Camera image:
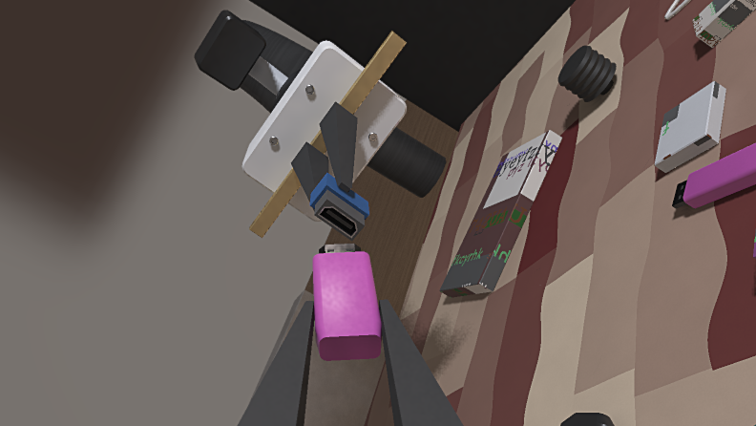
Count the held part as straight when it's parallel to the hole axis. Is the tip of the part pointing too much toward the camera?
Yes
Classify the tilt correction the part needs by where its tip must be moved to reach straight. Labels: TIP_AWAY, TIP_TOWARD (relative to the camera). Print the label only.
TIP_AWAY
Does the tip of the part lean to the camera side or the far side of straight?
It leans to the camera side, by 6.4°.
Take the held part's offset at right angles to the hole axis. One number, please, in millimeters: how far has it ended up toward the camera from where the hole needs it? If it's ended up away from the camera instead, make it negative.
-1.5 mm
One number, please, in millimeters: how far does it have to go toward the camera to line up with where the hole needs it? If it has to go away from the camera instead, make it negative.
+1.5 mm
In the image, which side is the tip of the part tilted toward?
Left
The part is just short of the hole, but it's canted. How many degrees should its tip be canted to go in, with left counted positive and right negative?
-3.2°
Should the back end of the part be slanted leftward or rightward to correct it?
It should be slanted leftward.
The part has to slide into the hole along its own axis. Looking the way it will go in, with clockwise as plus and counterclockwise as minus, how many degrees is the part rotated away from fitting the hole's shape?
-38.3°
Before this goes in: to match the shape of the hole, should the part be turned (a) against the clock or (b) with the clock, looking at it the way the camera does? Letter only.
b
